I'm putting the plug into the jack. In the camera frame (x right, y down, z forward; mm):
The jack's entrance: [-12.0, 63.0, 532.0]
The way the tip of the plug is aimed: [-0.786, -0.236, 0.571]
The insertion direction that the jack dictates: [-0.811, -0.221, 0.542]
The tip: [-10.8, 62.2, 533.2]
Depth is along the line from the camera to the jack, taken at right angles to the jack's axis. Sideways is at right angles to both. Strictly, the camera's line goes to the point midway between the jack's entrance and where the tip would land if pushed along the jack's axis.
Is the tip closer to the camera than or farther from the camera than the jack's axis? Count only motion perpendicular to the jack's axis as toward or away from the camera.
farther
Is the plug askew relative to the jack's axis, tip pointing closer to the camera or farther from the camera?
farther
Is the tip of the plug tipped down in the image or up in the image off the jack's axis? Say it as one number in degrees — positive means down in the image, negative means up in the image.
-1
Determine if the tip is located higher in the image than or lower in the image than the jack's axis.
higher
